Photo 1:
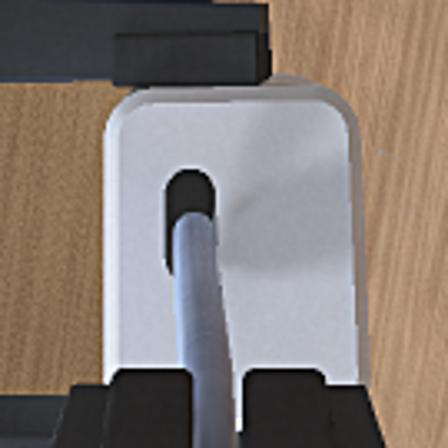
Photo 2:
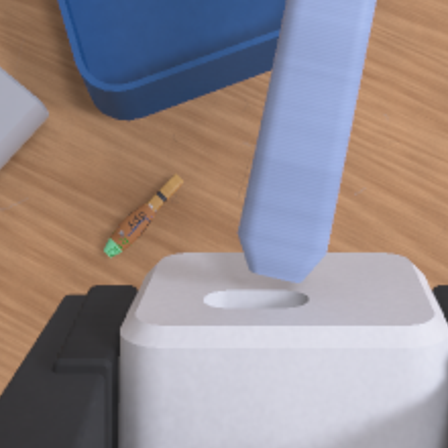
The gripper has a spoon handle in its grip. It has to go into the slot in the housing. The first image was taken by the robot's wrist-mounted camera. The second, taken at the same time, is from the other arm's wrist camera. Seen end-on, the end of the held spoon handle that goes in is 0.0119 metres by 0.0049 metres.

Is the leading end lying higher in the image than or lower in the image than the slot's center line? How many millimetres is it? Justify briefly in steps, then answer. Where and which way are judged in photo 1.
Leading end at [193, 249], slot at [190, 225]
Gap along the axis ≈ 2.9 mm
Pushed straight in, it lands at [193, 246]
Its miss has a component of 20.7 px toward the bottom of the picture
Scale that way ≈ 8.5 px/mm
Offset = 20.7 / 8.5 = 2.4 mm
Answer: 2.4 mm lower
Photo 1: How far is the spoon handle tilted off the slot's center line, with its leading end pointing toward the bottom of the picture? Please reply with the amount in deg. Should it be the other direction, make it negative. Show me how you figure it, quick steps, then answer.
Leading end at [193, 249]
30 mm back along its center line: [202, 357]
If it were straight, that would be at [193, 293]
The difference has a component of 65.8 px toward the bottom of the picture
At about 10.5 px/mm, that's 65.8 / 10.5 = 6.3 mm
Its rear end leans asin(6.3 / 30) = 12° that way, so its leading end points toward the top of the picture
Answer: -12
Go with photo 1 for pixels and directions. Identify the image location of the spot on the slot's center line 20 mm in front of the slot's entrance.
[190, 249]
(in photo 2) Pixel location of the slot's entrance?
[256, 299]
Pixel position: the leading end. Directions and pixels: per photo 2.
[275, 274]
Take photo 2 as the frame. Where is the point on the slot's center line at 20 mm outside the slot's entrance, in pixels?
[257, 139]
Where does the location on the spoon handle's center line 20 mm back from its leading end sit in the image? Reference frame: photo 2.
[307, 119]
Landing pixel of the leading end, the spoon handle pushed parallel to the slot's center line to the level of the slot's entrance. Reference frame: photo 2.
[275, 298]
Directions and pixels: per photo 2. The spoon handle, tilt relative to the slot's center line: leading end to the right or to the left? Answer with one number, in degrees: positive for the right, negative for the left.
-12
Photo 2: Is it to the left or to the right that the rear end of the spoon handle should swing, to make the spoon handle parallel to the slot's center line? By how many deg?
12° left
